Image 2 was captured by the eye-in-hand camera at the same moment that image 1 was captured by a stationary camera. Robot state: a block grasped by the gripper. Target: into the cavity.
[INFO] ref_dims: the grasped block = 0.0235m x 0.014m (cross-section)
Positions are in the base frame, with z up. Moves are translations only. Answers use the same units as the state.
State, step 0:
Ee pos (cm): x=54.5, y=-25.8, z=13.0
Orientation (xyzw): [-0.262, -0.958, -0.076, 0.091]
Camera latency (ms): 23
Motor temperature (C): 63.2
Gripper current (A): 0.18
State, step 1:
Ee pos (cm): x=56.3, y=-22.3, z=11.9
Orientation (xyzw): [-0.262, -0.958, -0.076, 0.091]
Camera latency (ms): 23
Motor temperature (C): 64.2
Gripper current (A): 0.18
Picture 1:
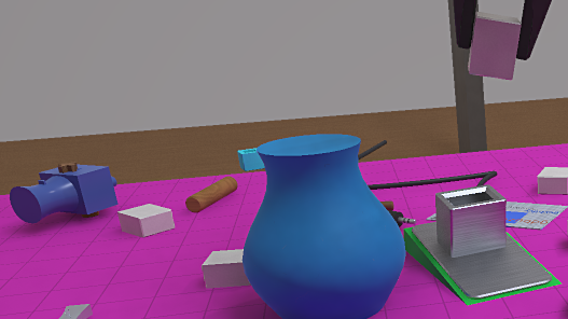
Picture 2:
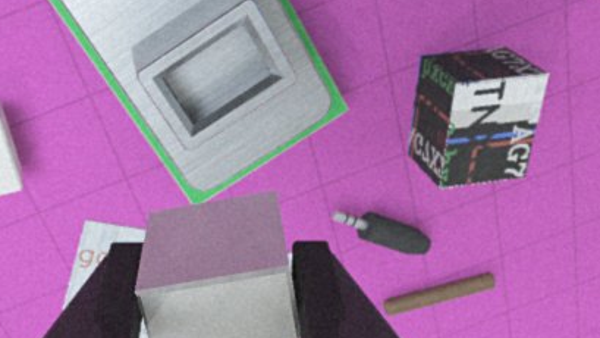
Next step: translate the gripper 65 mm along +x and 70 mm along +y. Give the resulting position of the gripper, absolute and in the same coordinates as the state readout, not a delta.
x=62.8, y=-15.3, z=11.9

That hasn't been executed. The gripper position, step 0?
x=54.5, y=-25.8, z=13.0
